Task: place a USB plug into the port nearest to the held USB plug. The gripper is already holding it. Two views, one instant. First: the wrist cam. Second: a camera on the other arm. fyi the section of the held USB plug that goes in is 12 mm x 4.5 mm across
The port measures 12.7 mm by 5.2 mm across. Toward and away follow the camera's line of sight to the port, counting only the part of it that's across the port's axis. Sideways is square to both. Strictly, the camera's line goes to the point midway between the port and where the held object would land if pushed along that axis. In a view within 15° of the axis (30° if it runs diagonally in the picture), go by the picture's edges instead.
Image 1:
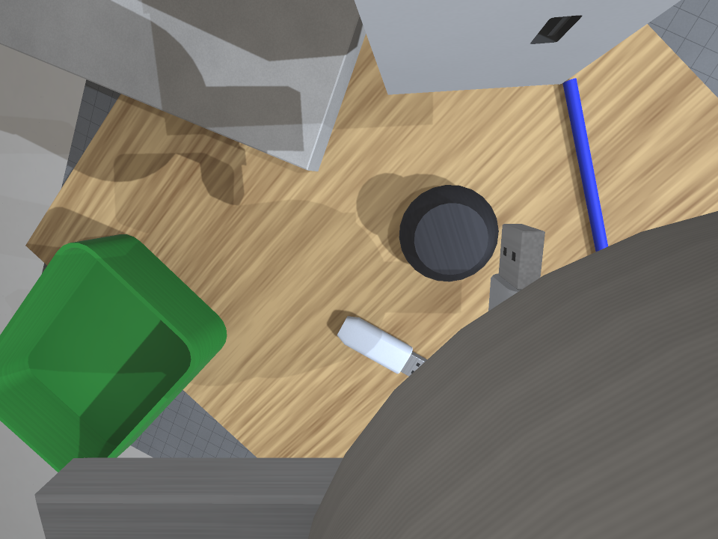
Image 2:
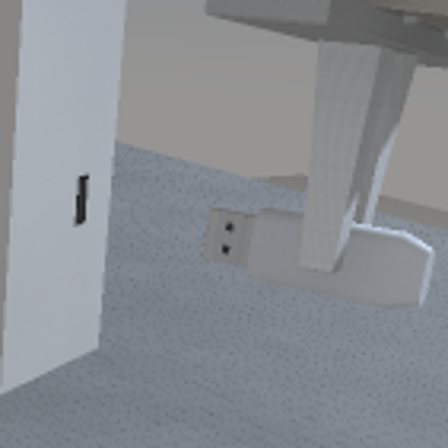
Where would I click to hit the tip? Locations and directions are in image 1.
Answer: (522, 227)

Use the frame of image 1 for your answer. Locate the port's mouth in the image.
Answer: (553, 31)

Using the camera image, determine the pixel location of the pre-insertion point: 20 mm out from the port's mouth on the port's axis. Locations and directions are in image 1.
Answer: (545, 145)

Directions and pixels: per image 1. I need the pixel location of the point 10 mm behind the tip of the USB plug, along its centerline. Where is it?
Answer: (518, 273)

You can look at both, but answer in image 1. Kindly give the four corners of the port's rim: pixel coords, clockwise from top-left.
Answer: (550, 17), (583, 14), (557, 42), (529, 44)

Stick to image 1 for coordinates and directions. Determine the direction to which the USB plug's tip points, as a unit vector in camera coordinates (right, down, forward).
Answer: [-0.01, -0.97, -0.24]

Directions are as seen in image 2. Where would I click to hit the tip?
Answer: (209, 233)

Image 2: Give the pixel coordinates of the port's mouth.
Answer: (81, 200)

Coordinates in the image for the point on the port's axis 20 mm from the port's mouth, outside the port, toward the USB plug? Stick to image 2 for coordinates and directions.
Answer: (153, 212)

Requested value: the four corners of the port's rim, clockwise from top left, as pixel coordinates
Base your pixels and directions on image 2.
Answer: (78, 176), (88, 173), (84, 223), (74, 227)

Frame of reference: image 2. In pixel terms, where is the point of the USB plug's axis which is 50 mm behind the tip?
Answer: (422, 276)

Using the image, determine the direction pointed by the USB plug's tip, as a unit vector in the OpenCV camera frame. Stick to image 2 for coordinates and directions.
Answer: [-0.82, -0.24, 0.53]

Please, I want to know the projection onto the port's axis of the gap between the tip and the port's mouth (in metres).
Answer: 0.0361 m

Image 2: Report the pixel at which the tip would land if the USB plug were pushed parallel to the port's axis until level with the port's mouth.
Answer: (75, 210)

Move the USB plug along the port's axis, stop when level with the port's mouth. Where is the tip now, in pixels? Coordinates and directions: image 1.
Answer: (535, 36)

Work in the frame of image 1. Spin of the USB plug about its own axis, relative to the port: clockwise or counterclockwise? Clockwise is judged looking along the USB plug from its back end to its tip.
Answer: clockwise

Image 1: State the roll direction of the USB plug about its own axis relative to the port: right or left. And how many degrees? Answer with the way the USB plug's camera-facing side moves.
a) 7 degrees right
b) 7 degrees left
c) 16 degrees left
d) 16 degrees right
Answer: a

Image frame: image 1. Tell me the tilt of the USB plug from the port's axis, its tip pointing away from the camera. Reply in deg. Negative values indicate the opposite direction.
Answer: -1

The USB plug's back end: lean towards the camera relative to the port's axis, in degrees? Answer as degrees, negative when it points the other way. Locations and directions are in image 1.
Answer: -1

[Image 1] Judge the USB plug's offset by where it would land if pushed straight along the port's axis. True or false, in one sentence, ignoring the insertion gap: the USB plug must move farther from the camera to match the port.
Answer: False, it must not move farther from the camera.

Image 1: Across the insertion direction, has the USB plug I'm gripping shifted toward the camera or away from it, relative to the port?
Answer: It has shifted away from the camera.

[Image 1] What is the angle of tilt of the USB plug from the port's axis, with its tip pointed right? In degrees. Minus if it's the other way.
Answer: +1

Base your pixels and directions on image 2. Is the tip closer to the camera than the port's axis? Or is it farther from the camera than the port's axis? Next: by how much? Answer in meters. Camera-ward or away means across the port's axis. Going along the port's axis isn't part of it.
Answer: closer, 0.0021 m

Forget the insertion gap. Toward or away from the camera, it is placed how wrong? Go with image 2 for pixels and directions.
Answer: Too much toward the camera
